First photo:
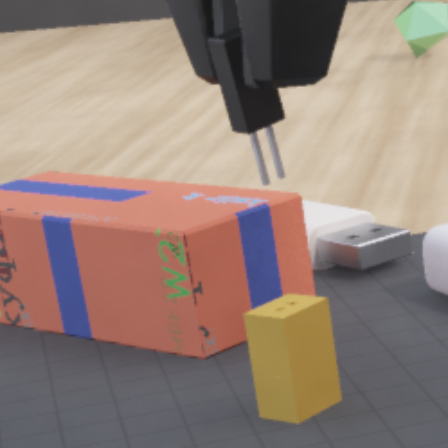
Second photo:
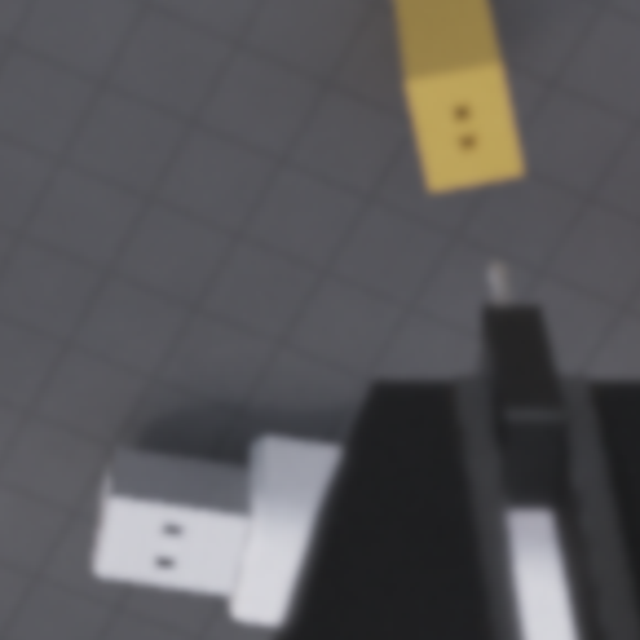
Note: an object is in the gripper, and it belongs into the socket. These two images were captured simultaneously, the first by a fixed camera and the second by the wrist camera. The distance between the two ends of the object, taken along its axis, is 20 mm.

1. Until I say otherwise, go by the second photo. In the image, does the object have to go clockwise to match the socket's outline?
No.
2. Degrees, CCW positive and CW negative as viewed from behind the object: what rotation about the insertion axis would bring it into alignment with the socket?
14°
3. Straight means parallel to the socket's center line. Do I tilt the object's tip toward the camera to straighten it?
Yes.
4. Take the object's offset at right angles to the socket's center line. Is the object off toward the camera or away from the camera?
away from the camera
